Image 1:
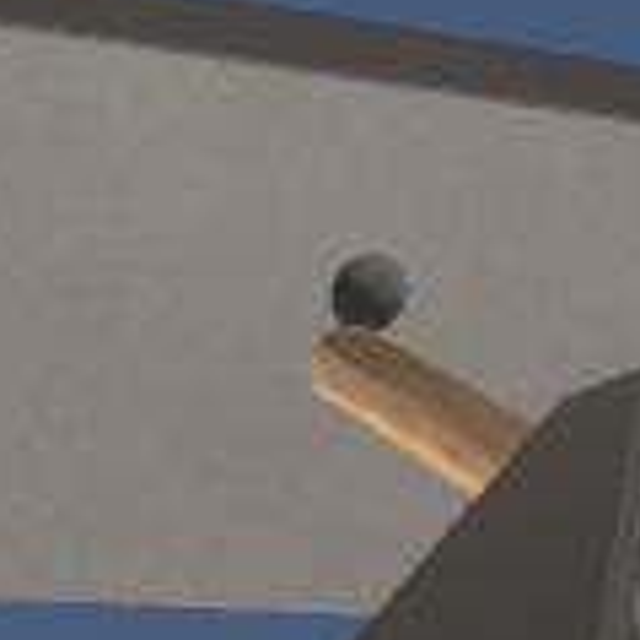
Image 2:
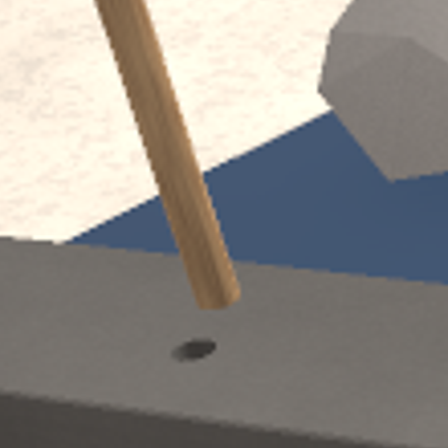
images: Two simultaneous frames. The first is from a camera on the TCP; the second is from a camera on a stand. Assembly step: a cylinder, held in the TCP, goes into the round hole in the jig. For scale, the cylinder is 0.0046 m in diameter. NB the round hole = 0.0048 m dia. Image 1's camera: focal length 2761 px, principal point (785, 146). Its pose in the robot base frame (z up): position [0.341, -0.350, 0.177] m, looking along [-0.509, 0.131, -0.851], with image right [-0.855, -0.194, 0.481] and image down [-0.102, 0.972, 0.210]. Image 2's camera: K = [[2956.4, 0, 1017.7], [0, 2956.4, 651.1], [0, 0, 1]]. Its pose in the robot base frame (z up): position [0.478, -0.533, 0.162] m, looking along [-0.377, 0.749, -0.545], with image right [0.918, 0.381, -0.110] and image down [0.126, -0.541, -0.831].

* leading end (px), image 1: (348, 364)
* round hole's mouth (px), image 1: (369, 292)
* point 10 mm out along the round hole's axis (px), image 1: (432, 338)
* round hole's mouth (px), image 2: (193, 350)
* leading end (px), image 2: (218, 298)
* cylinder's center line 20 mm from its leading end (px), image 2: (161, 127)
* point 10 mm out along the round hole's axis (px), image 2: (168, 264)
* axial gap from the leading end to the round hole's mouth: 4.7 mm
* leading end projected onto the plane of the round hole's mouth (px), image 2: (230, 338)
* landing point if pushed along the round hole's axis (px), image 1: (320, 341)

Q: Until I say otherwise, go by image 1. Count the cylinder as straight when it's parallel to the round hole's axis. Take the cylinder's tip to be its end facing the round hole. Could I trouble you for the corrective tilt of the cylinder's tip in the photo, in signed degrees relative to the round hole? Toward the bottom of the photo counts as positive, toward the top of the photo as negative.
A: -4°

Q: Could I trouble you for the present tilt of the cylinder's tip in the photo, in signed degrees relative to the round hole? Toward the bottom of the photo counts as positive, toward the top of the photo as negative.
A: +4°
